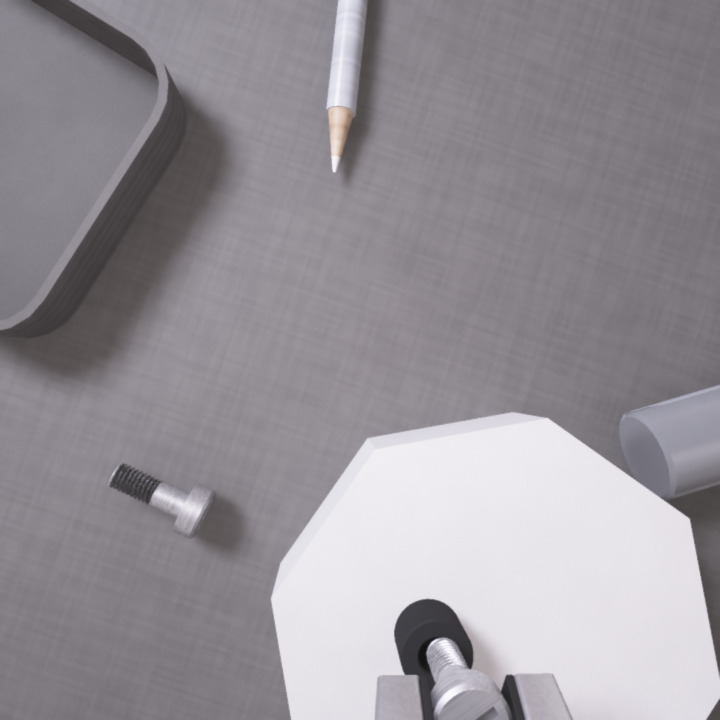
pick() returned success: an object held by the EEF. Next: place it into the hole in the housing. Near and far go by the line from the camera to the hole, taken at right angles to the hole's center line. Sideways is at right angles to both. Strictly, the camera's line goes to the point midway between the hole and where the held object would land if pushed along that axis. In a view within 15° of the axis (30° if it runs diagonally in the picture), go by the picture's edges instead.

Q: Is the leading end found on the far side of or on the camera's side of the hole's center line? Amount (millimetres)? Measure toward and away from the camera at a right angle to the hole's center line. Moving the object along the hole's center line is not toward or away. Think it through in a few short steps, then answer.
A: Leading end at x=442, y=653, hole at x=437, y=657
Gap along the axis ≈ 1.1 mm
Pushed straight in, it lands at x=442, y=651
Its miss has a component of 3.3 px towards the camera
Scale that way ≈ 4.28 px/mm
Offset = 3.3 / 4.28 = 0.8 mm
=> Camera's side, 0.8 mm
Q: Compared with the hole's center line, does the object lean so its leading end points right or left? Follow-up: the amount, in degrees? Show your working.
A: Leading end at x=442, y=653
20 mm back along its center line: x=462, y=701
If it were straight, that would be at x=462, y=701
The difference has a component of 0.0 px left
At about 5.03 px/mm, that's 0.0 / 5.03 = 0.0 mm
Its rear end leans asin(0.0 / 20) = 0° that way
=> 0°
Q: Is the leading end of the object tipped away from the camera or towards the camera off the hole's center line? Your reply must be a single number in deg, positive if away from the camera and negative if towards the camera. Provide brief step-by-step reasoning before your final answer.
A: If it were straight, the object would be seen about 27° from end-on
It's seen about 27° from end-on
Its rear end leans 27 - 27 = 0°
=> 0
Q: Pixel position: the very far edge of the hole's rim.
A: x=444, y=674
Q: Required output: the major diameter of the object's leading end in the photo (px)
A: 33 px
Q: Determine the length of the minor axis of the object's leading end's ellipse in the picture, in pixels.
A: 32 px
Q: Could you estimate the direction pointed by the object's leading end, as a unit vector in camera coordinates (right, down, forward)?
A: [-0.04, 0.03, 1.00]
